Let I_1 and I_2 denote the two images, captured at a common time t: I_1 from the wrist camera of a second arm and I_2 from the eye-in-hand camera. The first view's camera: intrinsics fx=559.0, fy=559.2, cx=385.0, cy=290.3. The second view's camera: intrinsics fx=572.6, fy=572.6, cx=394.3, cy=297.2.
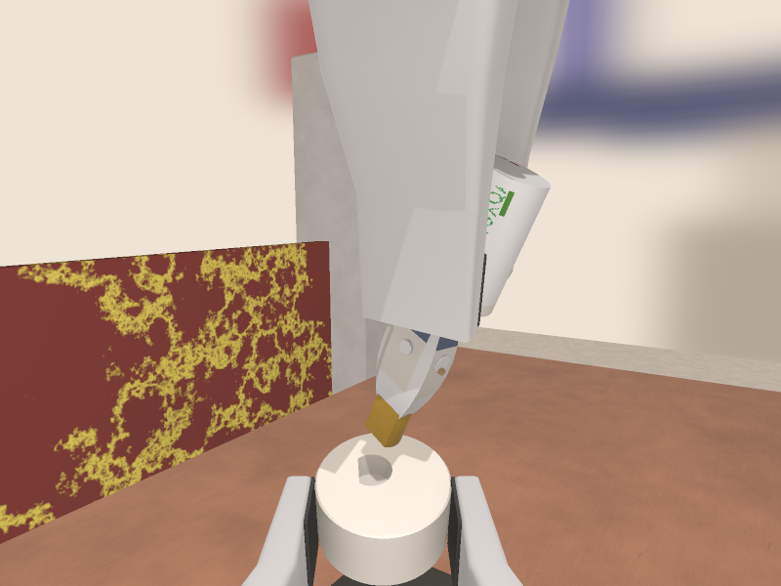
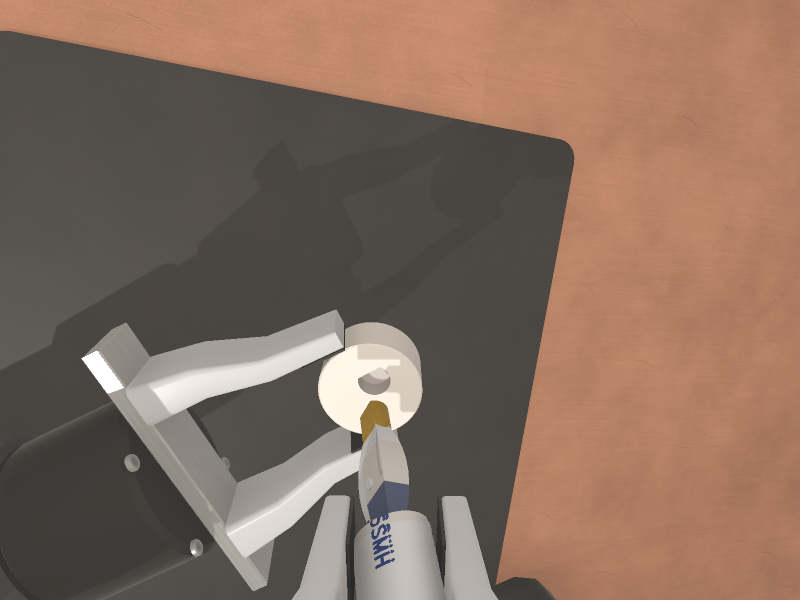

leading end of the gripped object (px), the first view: (382, 433)
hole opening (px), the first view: (371, 469)
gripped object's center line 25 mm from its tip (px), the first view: (419, 344)
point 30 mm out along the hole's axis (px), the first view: (371, 367)
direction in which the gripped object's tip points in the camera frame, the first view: [-0.31, 0.85, 0.43]
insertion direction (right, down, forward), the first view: [-0.01, 0.88, 0.47]
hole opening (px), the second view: (374, 380)
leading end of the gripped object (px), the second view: (372, 410)
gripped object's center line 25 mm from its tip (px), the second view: (383, 485)
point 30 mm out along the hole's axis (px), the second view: (369, 439)
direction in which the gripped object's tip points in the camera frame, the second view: [-0.14, -0.59, 0.79]
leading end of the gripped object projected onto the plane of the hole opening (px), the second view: (374, 388)
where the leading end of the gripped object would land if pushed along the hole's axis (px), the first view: (382, 473)

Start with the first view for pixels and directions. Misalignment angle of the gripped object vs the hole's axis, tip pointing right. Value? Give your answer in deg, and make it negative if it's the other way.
-17

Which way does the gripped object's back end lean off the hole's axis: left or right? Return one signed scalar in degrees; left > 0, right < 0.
-17

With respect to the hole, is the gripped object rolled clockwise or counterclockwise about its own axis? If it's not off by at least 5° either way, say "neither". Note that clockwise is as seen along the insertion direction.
counterclockwise

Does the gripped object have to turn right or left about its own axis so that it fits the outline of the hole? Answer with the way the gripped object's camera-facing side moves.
left

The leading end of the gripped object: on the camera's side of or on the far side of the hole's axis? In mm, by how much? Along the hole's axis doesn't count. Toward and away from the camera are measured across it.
1.1 mm to the camera's side

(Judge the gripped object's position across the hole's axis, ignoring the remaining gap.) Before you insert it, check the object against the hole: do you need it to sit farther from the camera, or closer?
Farther

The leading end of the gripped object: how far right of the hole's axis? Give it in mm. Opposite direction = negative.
2.5

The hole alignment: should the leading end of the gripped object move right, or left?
left

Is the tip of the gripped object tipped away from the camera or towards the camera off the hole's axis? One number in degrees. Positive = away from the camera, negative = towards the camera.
-1
